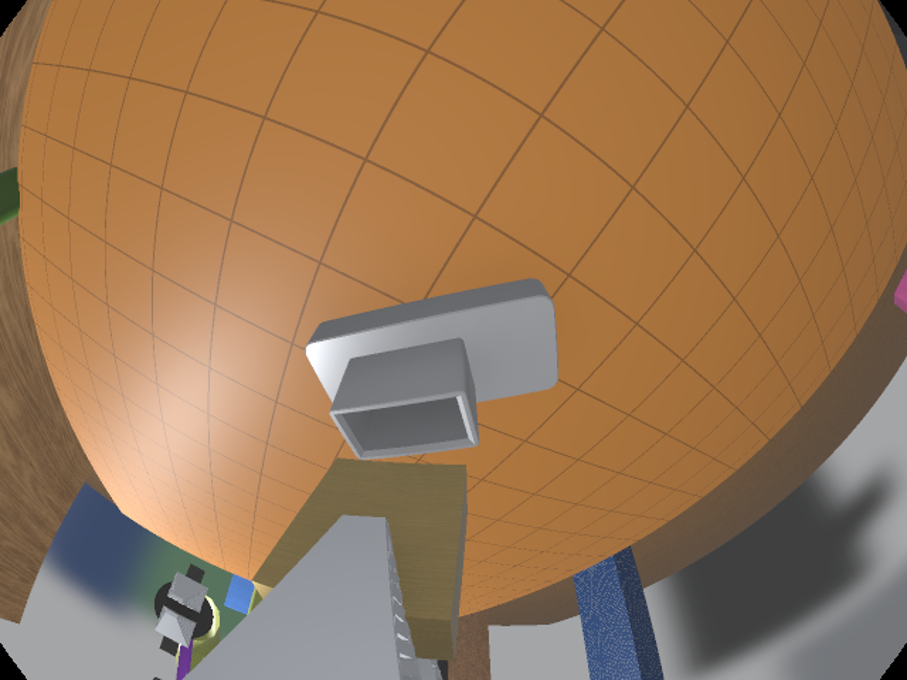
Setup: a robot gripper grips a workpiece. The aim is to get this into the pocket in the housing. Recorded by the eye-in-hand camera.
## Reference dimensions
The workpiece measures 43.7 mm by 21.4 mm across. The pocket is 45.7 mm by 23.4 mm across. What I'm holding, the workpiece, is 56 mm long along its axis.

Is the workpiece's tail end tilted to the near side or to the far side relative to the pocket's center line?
near side
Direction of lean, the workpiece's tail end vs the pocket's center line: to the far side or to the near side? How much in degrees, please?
near side, 19°
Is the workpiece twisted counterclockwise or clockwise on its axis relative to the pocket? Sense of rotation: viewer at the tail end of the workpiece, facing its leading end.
clockwise
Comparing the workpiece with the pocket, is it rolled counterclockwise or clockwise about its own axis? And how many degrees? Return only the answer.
clockwise, 10°
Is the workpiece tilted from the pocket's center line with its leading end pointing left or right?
right
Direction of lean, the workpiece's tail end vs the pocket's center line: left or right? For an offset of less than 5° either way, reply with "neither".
left
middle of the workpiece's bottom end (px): [402, 488]
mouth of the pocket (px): [405, 431]
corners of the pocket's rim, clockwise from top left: [340, 417], [456, 400], [468, 441], [363, 454]
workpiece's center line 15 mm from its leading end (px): [391, 516]
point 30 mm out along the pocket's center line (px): [396, 497]
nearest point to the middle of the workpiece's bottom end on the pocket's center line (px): [398, 486]
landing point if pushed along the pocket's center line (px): [408, 432]
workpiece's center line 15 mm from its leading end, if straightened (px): [398, 527]
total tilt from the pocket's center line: 21°
